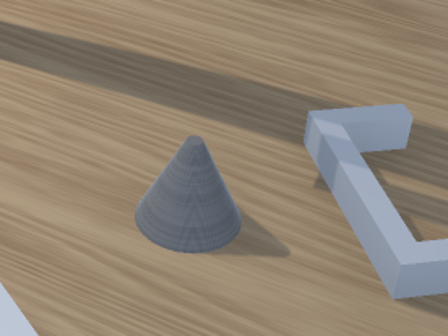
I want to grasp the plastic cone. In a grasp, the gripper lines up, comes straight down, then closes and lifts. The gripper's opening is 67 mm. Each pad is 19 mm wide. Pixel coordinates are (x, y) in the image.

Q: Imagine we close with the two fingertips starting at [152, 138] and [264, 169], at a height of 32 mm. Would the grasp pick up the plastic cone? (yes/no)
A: no
